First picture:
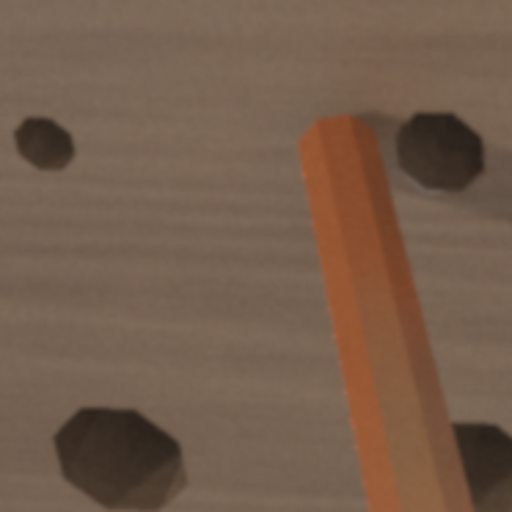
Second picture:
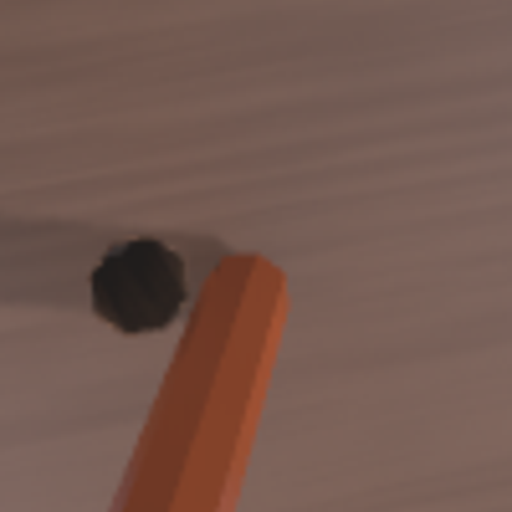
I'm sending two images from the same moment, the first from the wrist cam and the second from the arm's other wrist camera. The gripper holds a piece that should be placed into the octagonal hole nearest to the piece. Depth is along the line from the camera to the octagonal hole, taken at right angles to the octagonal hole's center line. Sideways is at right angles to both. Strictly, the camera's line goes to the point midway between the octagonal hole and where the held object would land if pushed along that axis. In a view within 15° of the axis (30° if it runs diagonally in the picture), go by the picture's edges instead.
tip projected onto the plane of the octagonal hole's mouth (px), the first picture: x=343, y=136
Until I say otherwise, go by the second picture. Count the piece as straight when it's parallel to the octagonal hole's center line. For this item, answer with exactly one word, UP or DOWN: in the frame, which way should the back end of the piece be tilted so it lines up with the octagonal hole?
UP
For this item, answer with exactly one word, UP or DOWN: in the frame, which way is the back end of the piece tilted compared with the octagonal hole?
DOWN
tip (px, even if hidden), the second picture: x=247, y=292
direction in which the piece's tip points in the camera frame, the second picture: [0.17, -0.47, 0.86]
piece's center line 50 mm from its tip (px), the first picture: x=412, y=475
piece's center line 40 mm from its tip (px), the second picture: x=182, y=483
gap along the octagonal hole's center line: 2.1 mm
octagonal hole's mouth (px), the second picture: x=140, y=287
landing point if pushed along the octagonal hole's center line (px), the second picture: x=241, y=285
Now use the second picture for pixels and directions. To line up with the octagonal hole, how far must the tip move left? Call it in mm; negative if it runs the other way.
+9.2
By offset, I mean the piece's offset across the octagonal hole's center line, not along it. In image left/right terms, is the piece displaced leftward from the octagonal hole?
No
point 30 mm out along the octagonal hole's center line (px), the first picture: x=370, y=333
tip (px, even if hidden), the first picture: x=337, y=147
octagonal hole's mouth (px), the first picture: x=439, y=153
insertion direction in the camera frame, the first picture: [0.12, -0.60, 0.79]
